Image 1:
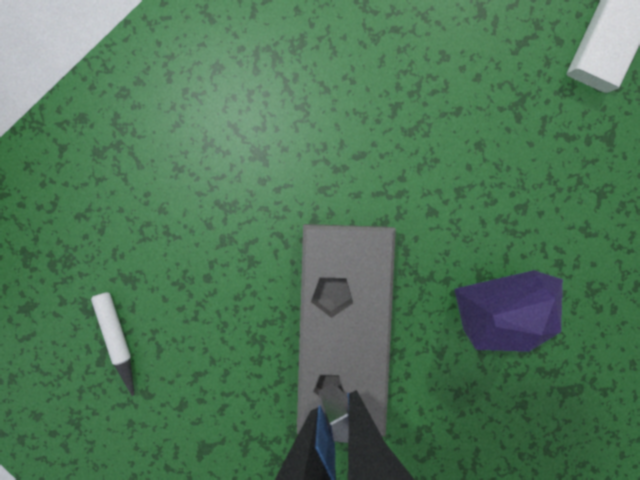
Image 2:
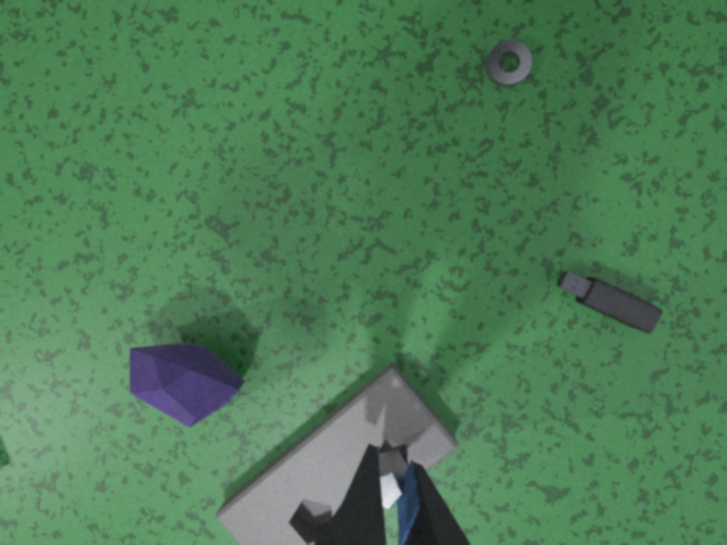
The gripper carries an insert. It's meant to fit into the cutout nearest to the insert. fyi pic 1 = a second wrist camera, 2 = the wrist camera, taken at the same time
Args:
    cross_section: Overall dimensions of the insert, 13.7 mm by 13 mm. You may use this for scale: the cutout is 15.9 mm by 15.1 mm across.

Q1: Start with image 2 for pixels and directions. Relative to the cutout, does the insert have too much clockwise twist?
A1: No.
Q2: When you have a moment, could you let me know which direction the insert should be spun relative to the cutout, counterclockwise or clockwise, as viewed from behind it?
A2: Clockwise
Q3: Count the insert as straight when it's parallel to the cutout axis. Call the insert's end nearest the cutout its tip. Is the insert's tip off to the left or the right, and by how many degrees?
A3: The right, 5°
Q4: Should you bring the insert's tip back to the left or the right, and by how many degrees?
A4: The left, 5°
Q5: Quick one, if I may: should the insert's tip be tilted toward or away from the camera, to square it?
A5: Toward
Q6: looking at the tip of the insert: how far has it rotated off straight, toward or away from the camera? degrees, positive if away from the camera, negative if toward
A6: +7°
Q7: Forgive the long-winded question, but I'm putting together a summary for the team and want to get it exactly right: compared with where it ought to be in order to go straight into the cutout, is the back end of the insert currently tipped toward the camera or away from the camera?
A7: Toward
